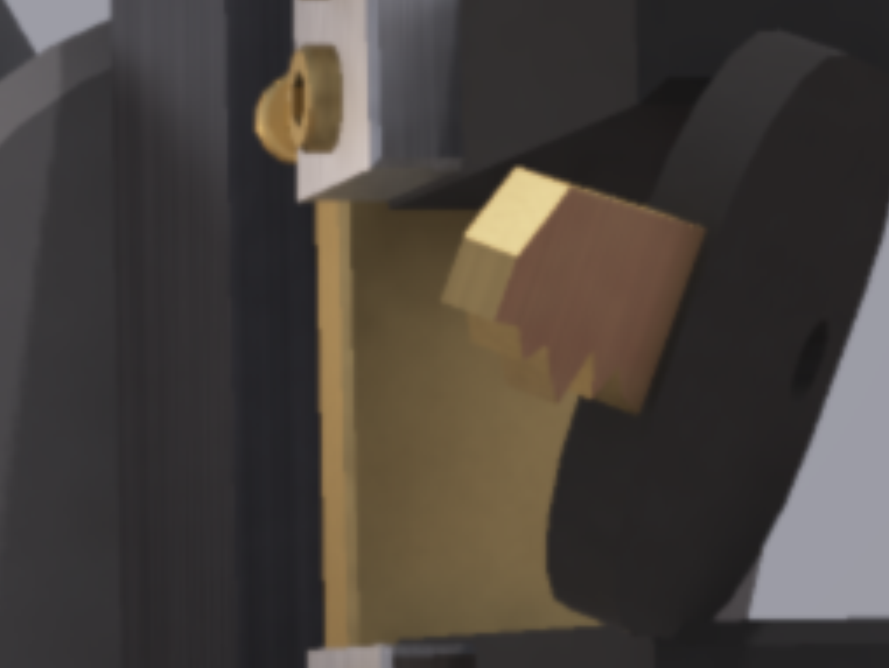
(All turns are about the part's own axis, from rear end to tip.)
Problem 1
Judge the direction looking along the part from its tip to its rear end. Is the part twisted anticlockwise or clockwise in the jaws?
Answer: Clockwise
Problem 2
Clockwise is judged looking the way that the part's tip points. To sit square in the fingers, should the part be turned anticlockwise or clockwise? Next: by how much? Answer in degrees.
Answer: Clockwise, 22°
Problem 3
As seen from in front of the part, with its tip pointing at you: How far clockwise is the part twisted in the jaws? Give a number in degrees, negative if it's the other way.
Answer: 22
